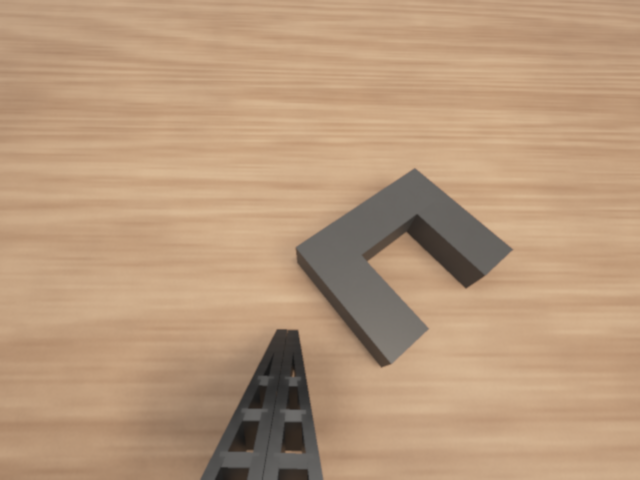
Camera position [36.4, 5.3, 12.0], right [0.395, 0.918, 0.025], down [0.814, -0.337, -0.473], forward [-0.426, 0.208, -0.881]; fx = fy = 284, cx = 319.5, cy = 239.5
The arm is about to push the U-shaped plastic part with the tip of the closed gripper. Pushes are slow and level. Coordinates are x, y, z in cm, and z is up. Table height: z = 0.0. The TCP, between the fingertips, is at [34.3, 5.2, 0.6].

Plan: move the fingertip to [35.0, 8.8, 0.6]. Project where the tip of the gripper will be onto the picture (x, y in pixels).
[377, 315]

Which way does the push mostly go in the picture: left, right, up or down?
right

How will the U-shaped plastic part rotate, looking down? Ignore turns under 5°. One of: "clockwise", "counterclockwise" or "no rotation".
counterclockwise

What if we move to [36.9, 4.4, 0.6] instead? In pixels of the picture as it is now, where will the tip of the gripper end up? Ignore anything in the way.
[291, 418]
